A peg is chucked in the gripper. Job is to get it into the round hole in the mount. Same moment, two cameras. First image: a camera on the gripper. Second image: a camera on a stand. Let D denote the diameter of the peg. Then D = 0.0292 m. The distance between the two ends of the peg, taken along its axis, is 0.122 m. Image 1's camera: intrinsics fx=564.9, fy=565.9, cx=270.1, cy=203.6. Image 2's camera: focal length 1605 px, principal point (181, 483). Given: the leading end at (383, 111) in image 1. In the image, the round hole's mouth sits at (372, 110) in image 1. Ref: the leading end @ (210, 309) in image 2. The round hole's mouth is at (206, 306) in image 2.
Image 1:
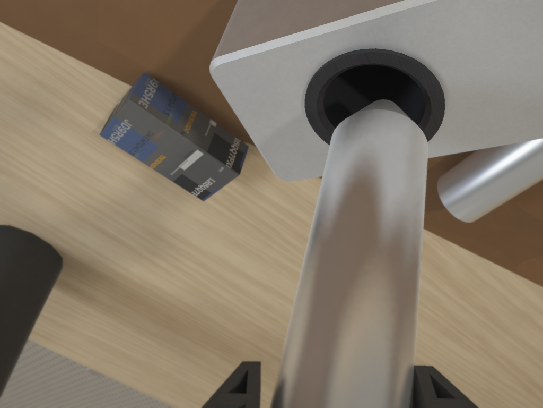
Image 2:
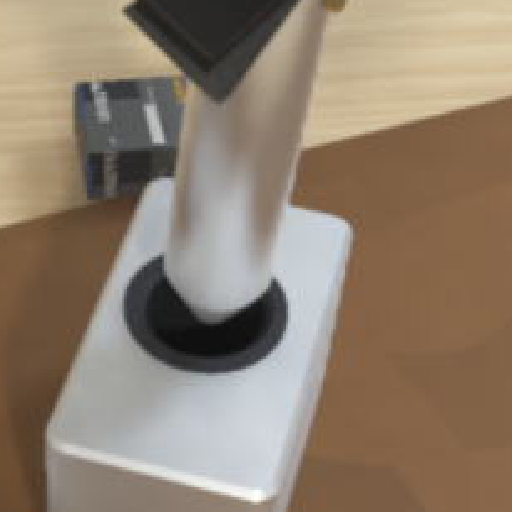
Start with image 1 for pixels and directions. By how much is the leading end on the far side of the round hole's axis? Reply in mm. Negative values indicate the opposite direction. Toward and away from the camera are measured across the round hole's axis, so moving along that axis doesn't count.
-4

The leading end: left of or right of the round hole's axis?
Right

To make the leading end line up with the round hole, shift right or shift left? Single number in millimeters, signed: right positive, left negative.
-4

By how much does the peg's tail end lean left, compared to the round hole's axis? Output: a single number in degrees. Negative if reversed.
1

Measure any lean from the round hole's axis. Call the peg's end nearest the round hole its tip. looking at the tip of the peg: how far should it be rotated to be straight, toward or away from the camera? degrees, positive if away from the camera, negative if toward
-2°

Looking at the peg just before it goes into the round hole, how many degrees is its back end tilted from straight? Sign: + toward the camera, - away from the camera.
+2°
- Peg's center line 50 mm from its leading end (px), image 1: (366, 230)
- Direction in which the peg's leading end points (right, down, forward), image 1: [0.22, -0.74, 0.64]
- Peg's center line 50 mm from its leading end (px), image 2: (234, 177)
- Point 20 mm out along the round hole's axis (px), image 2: (211, 256)
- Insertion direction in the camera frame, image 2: [-0.06, 0.58, 0.81]
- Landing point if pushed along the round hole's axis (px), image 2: (209, 320)
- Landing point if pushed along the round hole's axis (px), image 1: (384, 102)
